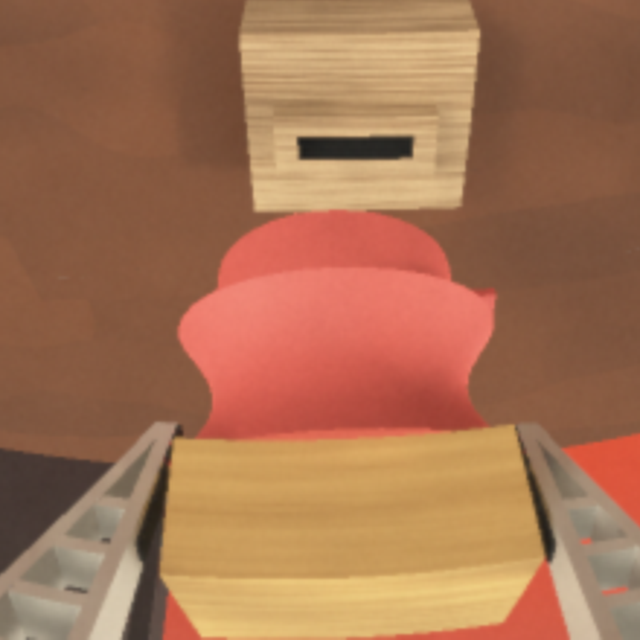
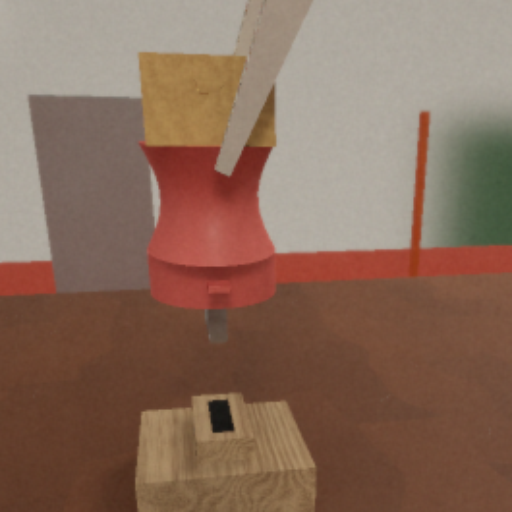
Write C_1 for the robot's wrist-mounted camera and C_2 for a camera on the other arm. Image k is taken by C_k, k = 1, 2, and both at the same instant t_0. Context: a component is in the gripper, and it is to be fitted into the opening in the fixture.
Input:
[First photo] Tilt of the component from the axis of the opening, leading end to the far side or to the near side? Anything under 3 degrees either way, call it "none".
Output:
none

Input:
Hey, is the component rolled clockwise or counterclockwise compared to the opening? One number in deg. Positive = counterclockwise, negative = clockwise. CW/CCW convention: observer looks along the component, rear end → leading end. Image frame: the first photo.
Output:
0

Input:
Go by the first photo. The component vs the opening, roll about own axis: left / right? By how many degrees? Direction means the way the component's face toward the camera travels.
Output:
0 degrees

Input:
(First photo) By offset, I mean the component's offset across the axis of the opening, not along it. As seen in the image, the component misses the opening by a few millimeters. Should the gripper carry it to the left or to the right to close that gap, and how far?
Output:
To the right, 5.9 mm

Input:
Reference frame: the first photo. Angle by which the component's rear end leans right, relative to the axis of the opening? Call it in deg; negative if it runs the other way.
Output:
2

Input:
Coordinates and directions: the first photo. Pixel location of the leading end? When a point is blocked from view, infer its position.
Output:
(331, 232)

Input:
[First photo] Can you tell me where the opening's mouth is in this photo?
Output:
(355, 148)

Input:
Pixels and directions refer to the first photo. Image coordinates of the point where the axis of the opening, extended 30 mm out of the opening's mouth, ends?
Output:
(359, 236)

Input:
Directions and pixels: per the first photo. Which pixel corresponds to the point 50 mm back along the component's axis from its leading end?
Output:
(342, 438)

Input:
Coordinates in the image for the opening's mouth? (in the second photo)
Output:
(220, 415)

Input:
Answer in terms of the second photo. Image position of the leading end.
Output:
(215, 330)

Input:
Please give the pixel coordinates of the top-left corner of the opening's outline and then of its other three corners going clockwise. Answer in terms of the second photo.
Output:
(207, 400), (227, 399), (235, 431), (212, 433)

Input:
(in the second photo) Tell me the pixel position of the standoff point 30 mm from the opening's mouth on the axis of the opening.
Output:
(216, 332)

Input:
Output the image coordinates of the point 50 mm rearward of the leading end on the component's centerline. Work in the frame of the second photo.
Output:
(208, 176)

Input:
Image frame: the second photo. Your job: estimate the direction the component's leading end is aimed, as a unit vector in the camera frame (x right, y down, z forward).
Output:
[-0.02, 0.91, 0.41]

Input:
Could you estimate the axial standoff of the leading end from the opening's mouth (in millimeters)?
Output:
28.9 mm

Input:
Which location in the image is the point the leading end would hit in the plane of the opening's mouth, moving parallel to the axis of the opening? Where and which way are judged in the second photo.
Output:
(219, 408)

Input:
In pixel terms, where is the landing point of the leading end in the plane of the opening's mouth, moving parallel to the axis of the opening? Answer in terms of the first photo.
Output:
(331, 148)

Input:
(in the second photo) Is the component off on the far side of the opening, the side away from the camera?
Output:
Yes

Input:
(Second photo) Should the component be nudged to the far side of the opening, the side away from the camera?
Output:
No
